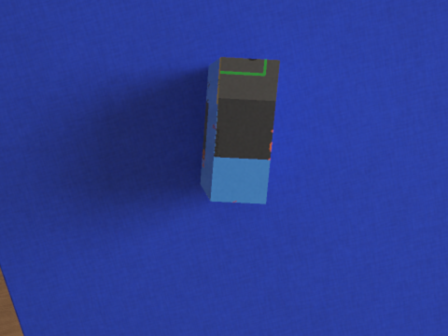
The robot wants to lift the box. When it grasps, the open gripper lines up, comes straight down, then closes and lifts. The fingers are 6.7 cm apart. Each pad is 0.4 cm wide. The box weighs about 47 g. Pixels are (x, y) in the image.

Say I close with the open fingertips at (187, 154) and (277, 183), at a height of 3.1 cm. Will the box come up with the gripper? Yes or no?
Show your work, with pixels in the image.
Way in: clear.
The fingers overlap it by 2.9 cm from their tips.
Width at the pads: 3.7 cm
Once gripped, the pads press on it about 15° from head-on.
Weight: about 47 g
Center of mass: (235, 129), 2.6 cm horizontally from the middle of where it's gripped
The pads can hold that.
Answer: Yes
